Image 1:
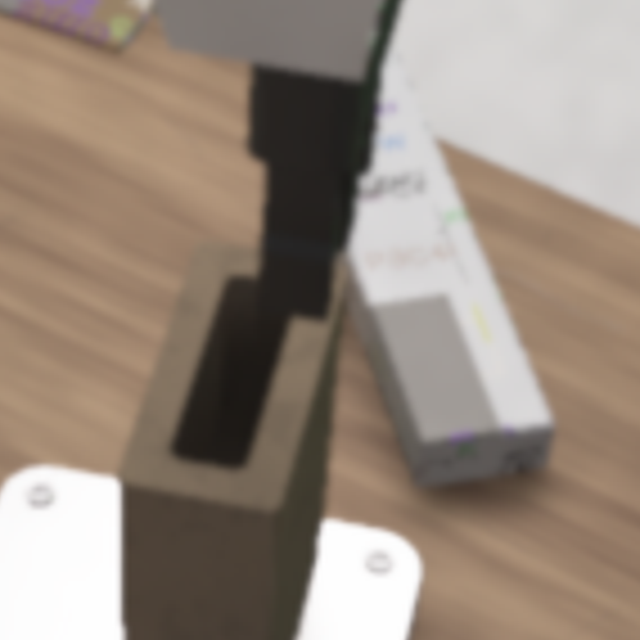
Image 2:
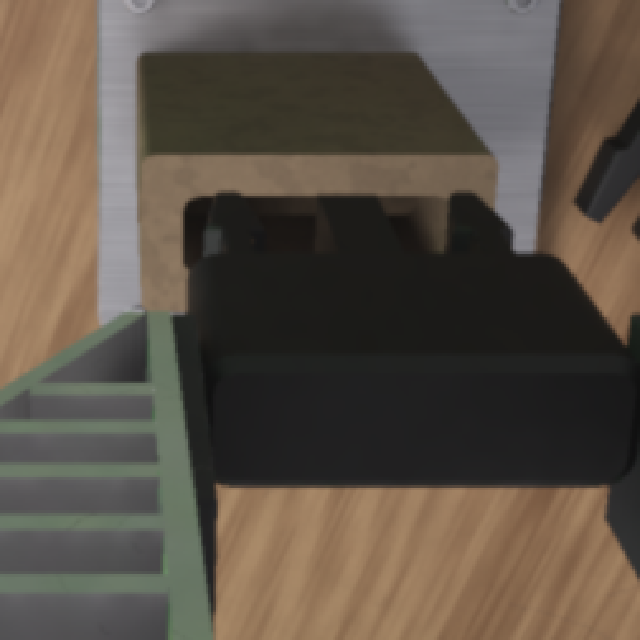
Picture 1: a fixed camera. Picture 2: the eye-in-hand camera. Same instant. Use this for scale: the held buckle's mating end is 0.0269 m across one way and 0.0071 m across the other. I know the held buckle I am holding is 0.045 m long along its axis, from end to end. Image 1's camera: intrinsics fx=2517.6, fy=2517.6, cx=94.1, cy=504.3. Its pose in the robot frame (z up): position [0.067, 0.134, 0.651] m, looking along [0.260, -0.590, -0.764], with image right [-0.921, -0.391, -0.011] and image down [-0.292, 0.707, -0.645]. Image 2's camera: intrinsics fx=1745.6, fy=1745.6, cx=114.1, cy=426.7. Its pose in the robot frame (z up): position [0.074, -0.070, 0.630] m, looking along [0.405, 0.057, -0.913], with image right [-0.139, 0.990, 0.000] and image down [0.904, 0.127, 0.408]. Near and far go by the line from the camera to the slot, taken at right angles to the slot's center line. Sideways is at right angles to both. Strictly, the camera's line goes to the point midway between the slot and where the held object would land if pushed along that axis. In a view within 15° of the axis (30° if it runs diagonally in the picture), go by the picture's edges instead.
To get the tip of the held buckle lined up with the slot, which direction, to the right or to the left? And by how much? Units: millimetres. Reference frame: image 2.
left, 2.7 mm

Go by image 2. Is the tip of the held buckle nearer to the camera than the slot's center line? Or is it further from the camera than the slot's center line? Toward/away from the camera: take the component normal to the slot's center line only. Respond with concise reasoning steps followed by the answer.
Image 2: tip at (344, 229), slot at (316, 235)
Image 1: tip at (317, 233), slot at (236, 368)
Let g be the gap along the axis, d the offset away from image 2's camera, and s the offset to the right in image 2
s ≈ 2.7 mm
In image 2 it looks 0.3 mm out along the axis: 0.33 g + 0.95 d - 0.02 s = 0.3
In image 1 it looks 13.9 mm out along the axis: 0.69 g - 0.14 d - 0.71 s = 13.9
Solving: g = 21.5 mm, d = -7.1 mm
Answer: nearer
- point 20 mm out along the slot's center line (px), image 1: (242, 232)
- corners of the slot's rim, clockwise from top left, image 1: (227, 271), (303, 285), (246, 473), (165, 457)
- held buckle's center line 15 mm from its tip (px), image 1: (325, 118)
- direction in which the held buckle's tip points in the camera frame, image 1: [0.01, 0.64, 0.76]
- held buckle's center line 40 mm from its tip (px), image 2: (411, 400)
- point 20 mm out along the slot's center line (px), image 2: (339, 300)
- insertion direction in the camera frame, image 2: [0.00, -0.41, 0.91]
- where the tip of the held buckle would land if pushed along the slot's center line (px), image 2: (319, 165)
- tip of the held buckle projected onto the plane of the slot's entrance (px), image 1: (305, 381)

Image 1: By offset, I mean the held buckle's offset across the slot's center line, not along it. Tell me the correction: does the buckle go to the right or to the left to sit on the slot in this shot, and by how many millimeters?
To the left, 7.4 millimeters

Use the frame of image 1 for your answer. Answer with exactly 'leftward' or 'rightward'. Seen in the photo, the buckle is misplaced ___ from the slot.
rightward

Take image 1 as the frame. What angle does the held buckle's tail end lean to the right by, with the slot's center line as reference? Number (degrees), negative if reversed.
0

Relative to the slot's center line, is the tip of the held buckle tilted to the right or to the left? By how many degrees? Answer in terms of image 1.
0°
